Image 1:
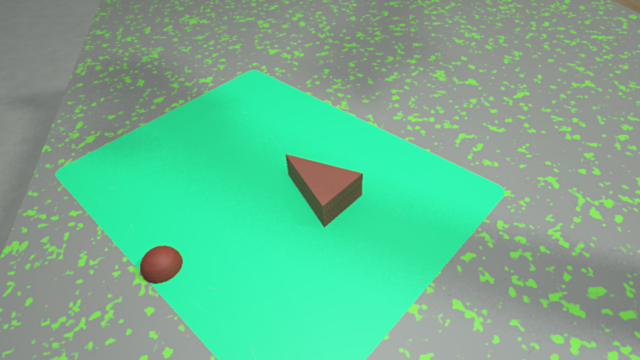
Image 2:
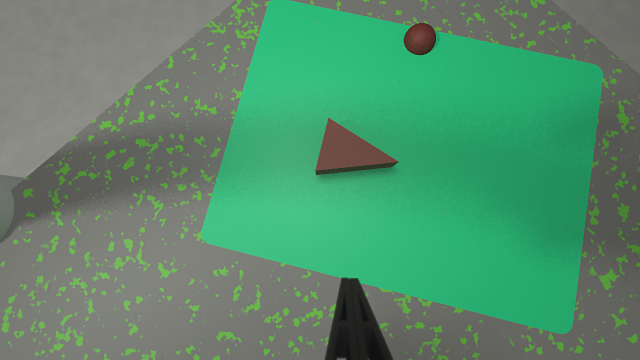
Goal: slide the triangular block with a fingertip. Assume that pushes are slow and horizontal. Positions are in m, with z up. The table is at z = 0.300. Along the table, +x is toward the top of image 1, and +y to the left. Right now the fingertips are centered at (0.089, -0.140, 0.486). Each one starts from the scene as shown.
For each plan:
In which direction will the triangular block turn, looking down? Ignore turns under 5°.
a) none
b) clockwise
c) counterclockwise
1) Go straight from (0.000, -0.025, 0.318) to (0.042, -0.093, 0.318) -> b
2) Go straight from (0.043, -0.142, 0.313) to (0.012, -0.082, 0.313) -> b
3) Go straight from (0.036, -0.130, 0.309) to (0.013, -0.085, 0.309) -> b
